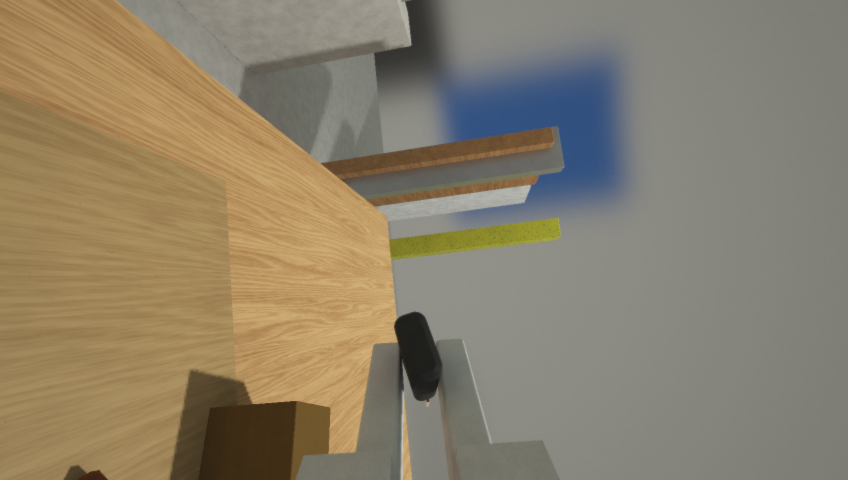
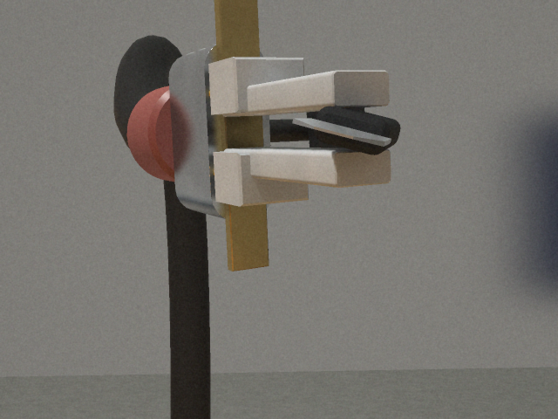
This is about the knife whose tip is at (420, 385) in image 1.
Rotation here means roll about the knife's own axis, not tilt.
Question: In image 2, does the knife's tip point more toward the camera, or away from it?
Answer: Toward
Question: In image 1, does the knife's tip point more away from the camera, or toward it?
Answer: Away
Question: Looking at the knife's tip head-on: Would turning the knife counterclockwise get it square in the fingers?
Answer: Yes
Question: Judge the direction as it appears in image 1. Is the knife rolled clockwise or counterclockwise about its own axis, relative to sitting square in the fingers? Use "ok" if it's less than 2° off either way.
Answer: Counterclockwise
